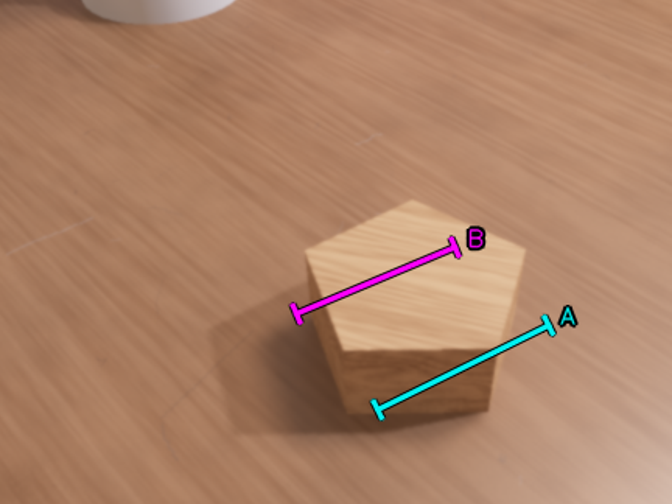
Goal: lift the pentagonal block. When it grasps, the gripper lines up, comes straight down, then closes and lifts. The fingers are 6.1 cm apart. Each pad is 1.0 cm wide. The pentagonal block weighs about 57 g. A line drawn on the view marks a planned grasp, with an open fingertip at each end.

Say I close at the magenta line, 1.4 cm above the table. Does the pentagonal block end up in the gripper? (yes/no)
yes
